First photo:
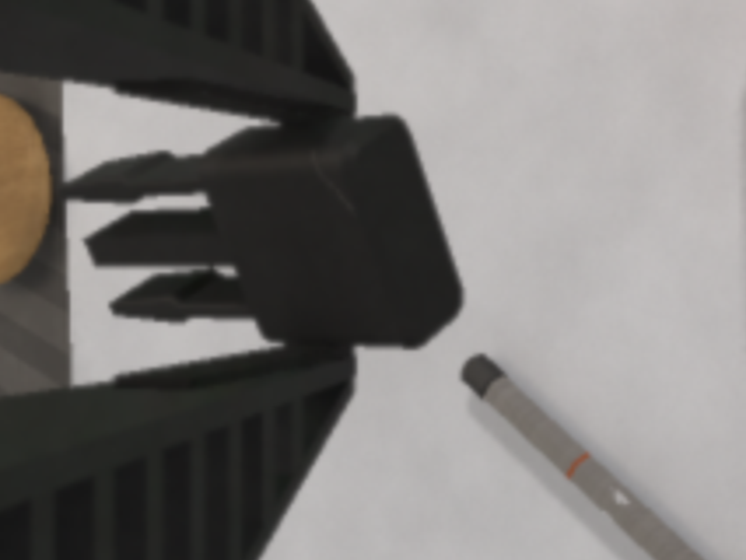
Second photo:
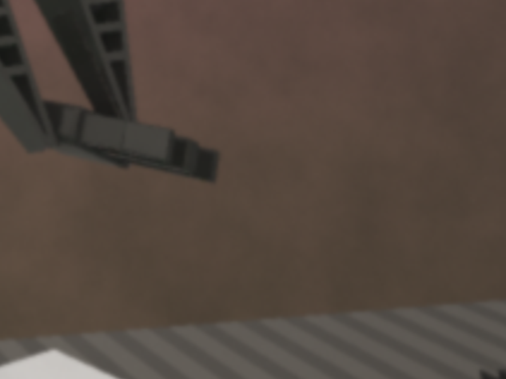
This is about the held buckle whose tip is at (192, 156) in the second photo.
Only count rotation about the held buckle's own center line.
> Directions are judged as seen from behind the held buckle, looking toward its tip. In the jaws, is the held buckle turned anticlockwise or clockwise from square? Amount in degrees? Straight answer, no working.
anticlockwise, 26°
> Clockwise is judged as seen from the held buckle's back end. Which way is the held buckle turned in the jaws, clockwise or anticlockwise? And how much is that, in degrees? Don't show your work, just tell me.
anticlockwise, 26°
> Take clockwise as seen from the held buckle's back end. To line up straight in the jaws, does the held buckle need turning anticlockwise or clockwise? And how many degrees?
clockwise, 26°
